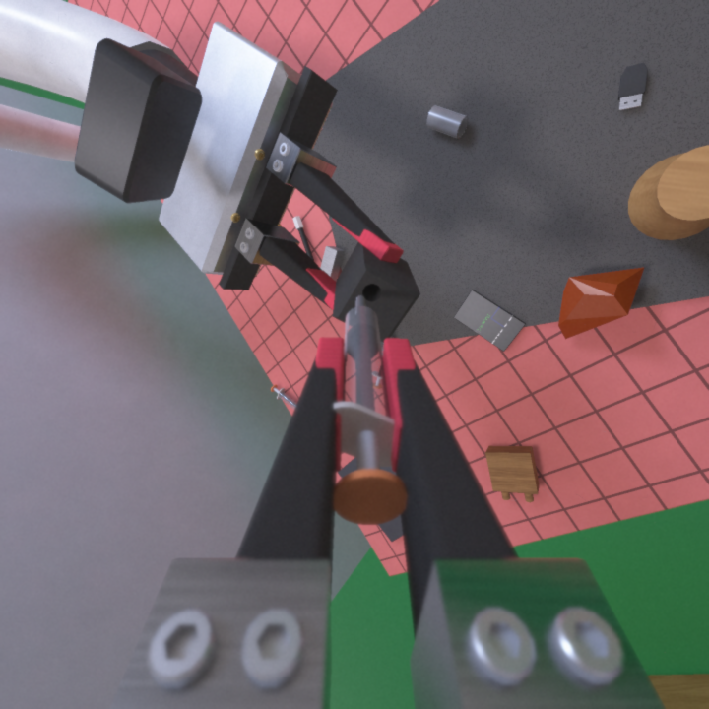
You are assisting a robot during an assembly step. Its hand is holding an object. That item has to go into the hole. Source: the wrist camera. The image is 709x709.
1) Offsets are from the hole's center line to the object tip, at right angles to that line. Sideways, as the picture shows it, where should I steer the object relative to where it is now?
Further right

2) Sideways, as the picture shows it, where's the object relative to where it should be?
Too far left

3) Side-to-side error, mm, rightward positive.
-4.6 mm

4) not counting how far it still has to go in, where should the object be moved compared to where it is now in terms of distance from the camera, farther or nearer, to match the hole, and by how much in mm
farther, 0.9 mm

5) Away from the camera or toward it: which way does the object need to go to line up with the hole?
away

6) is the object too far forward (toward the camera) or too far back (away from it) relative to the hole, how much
too far forward, 0.9 mm
